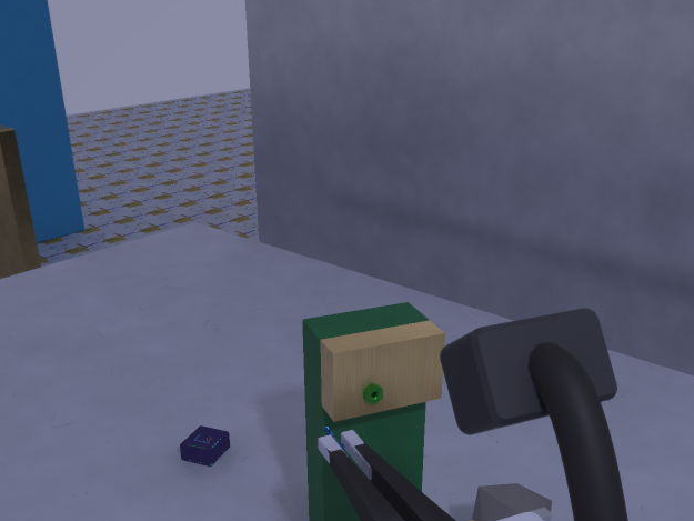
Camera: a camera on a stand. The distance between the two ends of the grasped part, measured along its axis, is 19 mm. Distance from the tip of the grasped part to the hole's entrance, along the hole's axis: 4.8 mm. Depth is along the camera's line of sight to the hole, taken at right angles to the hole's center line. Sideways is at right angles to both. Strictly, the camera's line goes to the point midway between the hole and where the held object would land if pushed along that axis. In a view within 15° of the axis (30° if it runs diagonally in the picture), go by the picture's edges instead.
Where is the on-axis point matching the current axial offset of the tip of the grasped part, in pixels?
(378,399)
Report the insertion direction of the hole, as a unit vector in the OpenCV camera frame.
[-0.44, -0.44, 0.78]
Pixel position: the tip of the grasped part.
(326,428)
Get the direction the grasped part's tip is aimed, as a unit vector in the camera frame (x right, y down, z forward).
[-0.44, -0.48, 0.76]
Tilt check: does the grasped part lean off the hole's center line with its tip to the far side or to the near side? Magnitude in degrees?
Hard to tell from this view: probably between 15.0° to the near side and 15.0° to the far side. I'd look again from closer, or from another side.
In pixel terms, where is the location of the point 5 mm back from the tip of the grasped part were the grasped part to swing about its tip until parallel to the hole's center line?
(329,433)
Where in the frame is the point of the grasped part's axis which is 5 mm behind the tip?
(329,434)
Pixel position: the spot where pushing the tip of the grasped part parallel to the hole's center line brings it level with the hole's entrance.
(322,424)
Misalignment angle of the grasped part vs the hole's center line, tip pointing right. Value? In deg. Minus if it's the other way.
1.6
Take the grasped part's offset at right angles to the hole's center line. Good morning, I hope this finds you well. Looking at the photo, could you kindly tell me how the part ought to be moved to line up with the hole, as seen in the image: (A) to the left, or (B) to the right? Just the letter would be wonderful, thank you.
B
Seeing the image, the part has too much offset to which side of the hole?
The left
